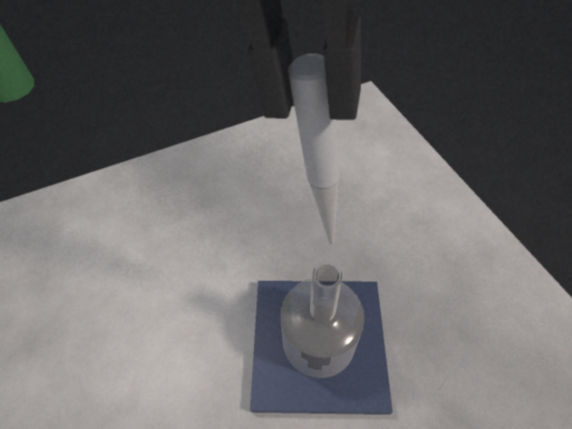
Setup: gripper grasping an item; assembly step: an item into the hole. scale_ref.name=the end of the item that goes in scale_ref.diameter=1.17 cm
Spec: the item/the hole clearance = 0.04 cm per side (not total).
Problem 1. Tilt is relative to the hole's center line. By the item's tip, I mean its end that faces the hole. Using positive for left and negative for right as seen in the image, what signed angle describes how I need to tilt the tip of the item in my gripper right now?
8°

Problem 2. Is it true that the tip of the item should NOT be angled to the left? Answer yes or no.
no

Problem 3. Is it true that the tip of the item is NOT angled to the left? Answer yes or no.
yes

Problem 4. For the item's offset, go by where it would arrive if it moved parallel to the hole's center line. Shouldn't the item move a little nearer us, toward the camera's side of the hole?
Yes

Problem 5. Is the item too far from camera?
Yes
